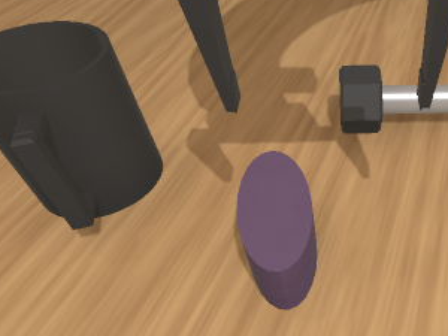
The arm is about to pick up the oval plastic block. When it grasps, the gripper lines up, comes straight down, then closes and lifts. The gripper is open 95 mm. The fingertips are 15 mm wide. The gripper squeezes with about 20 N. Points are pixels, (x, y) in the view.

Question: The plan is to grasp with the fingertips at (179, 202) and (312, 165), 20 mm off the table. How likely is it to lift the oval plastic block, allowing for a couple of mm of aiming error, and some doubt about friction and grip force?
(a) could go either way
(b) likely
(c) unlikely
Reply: a
